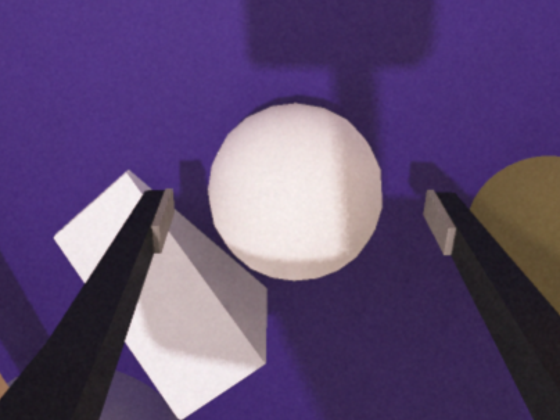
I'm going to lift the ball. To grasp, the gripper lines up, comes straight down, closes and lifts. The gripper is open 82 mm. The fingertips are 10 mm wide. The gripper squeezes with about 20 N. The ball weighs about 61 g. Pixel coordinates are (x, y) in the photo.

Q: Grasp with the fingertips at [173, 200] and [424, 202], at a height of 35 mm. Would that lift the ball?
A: Yes
